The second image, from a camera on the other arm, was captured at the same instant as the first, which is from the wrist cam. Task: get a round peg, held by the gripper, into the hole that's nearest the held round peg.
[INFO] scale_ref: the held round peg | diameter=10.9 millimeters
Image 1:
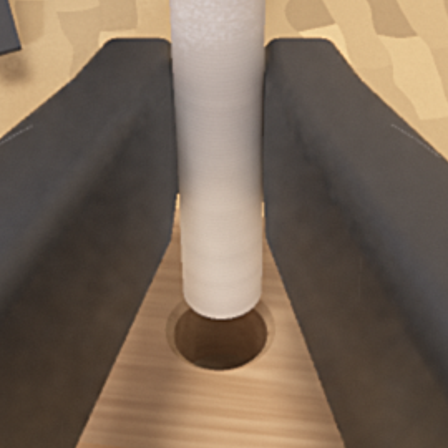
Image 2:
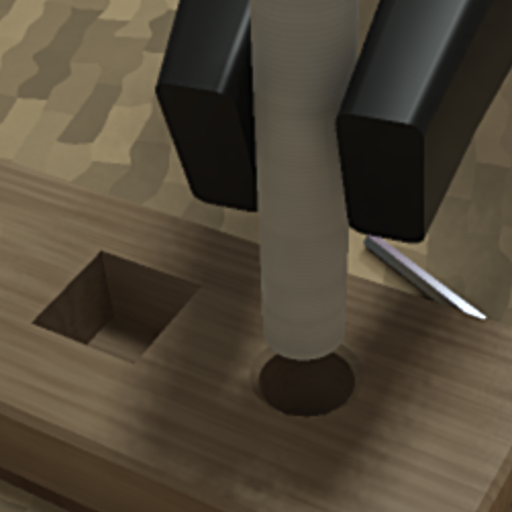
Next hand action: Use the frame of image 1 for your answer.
It's lined up and straight, so push it straight in.
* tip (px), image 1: (222, 288)
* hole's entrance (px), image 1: (220, 328)
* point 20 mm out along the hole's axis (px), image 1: (218, 228)
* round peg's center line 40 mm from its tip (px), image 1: (218, 56)
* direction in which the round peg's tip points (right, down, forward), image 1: [-0.02, 0.78, 0.63]
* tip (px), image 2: (304, 330)
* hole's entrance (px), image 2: (306, 375)
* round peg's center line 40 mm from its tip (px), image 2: (304, 47)
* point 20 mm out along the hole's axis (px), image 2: (306, 263)
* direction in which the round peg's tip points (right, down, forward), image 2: [0.06, 0.60, 0.80]
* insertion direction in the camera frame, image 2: [0.06, 0.60, 0.80]
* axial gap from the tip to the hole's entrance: 0.0083 m
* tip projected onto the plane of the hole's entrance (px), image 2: (303, 374)
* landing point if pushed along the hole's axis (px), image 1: (223, 328)
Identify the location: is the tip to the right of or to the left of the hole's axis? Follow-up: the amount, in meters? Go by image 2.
left, 0.0004 m
